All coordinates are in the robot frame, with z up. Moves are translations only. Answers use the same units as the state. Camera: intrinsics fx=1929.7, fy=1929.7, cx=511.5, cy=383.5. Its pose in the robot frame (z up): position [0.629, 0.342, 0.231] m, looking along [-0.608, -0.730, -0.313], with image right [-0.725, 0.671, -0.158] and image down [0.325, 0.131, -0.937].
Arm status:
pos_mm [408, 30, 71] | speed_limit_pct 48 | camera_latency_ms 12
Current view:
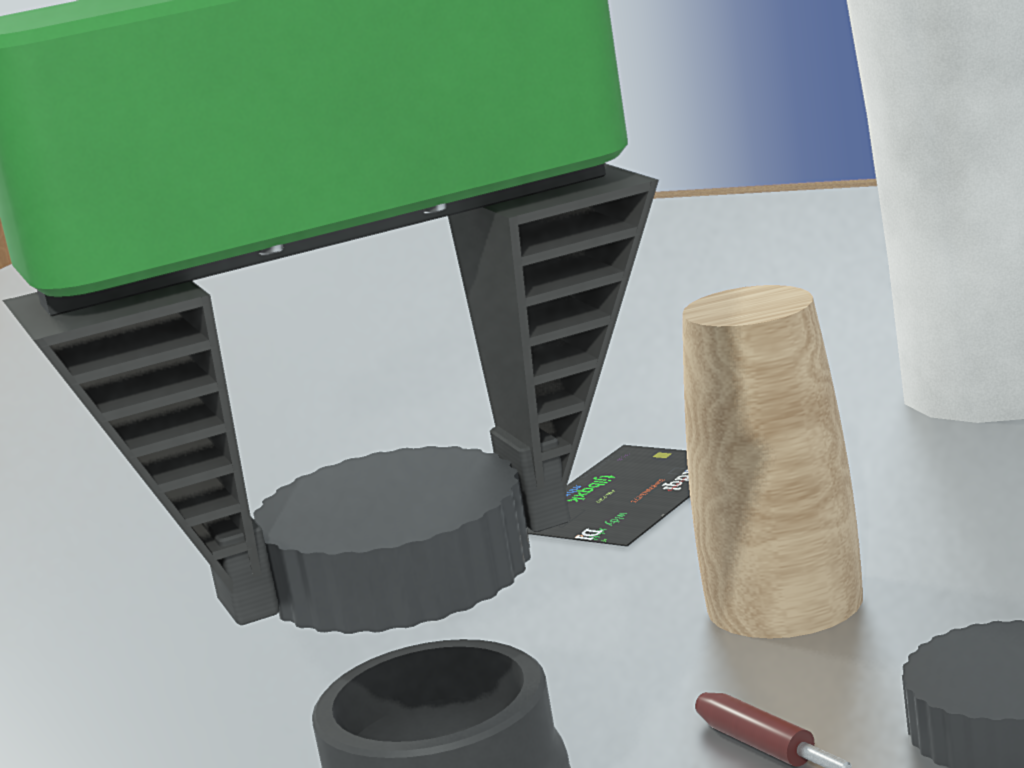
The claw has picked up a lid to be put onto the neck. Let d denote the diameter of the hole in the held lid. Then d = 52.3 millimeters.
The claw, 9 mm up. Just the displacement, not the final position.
[0, 0, 9]
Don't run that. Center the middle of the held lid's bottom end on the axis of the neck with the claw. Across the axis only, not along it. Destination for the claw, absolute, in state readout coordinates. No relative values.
[408, 33, 71]
